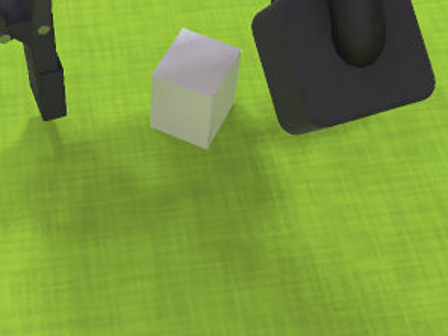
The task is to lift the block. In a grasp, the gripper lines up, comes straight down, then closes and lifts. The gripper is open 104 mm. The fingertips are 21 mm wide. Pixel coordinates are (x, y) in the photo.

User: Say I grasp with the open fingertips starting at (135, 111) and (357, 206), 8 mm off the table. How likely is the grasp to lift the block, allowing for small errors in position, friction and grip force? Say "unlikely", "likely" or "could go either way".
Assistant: could go either way
